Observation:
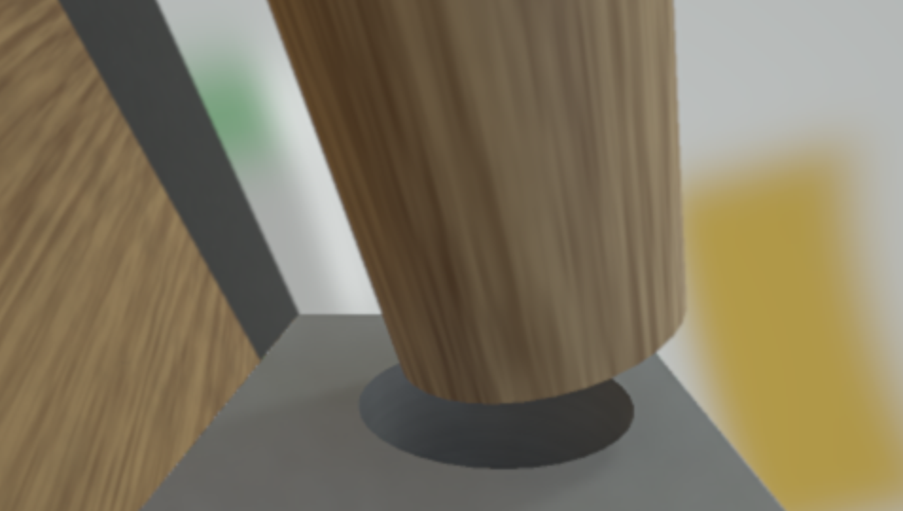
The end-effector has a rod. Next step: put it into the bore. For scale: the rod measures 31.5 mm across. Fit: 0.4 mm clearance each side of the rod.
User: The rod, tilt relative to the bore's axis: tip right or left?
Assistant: right
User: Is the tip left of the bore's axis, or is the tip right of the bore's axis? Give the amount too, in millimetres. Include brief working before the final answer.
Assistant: Tip at [534, 322], bore at [494, 396]
Gap along the axis ≈ 9.2 mm
Pushed straight in, it lands at [529, 396]
Its miss has a component of 35.2 px right
Scale that way ≈ 8.41 px/mm
Offset = 35.2 / 8.41 = 4.2 mm
Final answer: 4.2 mm right
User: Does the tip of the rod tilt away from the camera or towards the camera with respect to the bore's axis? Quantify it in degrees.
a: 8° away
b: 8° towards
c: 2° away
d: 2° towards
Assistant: a
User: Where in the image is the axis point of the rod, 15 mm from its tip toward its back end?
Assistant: [506, 184]
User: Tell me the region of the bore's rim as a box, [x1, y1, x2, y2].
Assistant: [358, 348, 633, 468]
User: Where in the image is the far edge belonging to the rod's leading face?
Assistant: [530, 270]
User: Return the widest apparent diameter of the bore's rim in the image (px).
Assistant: 275
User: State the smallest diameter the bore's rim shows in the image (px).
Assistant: 120
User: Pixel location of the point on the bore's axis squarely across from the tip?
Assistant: [496, 321]
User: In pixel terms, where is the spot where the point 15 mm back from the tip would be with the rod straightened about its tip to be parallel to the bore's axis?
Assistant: [543, 175]
